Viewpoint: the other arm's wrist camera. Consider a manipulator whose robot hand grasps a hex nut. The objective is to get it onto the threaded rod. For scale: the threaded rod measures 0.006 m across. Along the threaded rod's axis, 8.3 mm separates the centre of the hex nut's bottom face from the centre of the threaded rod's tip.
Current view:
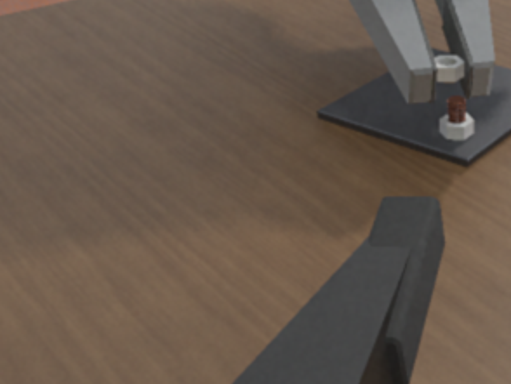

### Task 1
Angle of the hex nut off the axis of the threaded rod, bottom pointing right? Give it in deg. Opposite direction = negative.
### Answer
0
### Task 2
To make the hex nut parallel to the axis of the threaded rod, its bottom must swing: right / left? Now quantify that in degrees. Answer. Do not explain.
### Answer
0 degrees
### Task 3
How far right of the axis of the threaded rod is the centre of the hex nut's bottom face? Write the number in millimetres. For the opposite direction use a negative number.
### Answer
-3.0
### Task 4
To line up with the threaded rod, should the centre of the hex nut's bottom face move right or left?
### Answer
Right
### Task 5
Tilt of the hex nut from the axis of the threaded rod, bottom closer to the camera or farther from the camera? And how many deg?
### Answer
0 degrees
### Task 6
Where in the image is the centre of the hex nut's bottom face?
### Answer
(447,76)
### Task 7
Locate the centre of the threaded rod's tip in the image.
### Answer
(456,99)
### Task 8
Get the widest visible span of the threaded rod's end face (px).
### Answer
18
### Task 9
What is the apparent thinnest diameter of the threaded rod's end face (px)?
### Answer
8
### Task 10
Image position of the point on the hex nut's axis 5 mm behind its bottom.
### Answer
(447,61)
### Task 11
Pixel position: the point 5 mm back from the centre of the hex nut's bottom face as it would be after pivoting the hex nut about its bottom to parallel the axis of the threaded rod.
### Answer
(447,61)
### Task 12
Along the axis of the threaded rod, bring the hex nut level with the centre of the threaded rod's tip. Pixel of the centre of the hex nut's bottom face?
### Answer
(447,99)
